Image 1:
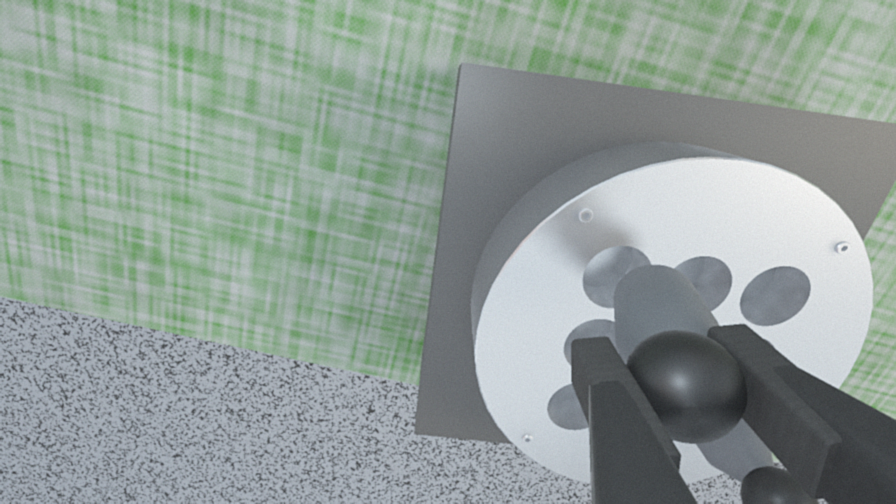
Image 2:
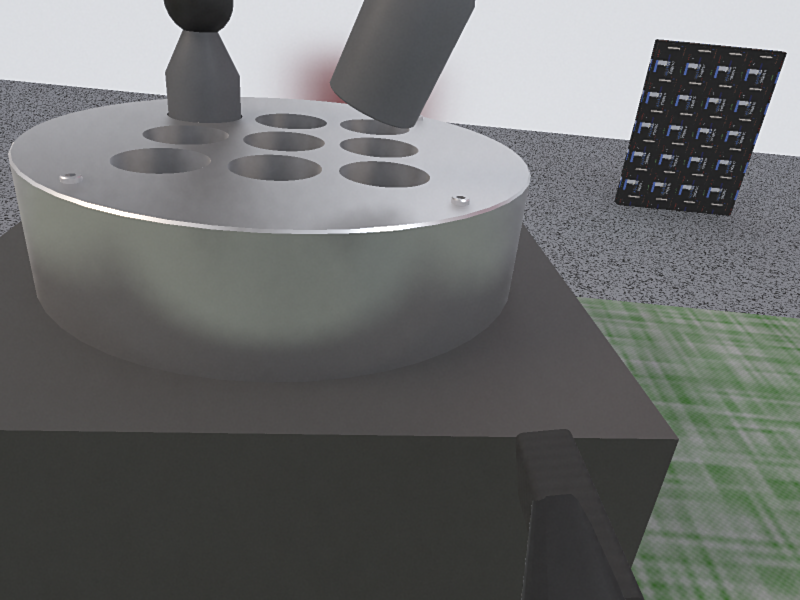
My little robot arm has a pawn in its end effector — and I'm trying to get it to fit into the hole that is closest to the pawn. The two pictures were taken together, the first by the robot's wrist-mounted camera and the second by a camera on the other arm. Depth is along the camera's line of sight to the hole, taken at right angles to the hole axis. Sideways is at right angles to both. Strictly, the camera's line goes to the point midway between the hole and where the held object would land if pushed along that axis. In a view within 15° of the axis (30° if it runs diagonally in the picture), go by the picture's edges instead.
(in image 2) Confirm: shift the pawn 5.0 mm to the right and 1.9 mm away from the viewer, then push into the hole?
No. Tilt the pawn's back end 21° to the left and 5° away from the viewer, pivoting on its leading end. Then make that move, and slide it straight in.
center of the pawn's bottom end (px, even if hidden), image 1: (653, 300)
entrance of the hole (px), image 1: (617, 278)
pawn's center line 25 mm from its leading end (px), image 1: (662, 326)
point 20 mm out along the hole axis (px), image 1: (638, 302)
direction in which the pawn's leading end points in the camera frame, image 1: [0.34, -0.20, 0.92]
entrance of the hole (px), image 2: (384, 173)
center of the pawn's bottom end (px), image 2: (372, 104)
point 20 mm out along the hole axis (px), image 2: (389, 105)
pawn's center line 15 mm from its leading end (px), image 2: (395, 54)
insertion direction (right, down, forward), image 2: [-0.09, 0.89, 0.46]
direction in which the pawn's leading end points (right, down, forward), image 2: [-0.44, 0.76, 0.48]
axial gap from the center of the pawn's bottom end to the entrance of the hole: 20.1 mm
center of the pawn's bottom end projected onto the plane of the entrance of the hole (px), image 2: (368, 174)
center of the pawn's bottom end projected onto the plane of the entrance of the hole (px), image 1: (631, 276)
